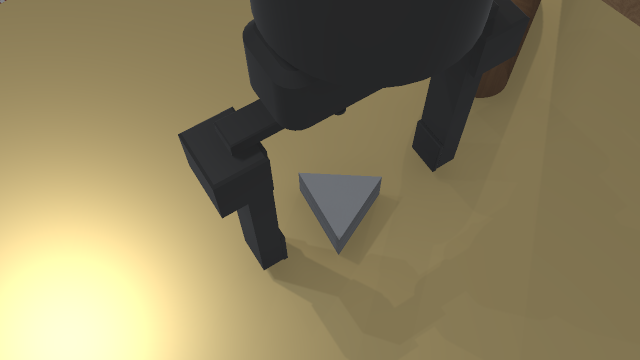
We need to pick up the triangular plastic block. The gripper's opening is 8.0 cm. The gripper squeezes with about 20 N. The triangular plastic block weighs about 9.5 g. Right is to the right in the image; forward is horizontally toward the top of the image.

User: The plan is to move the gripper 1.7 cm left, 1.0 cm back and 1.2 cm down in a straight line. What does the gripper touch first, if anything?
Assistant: The table
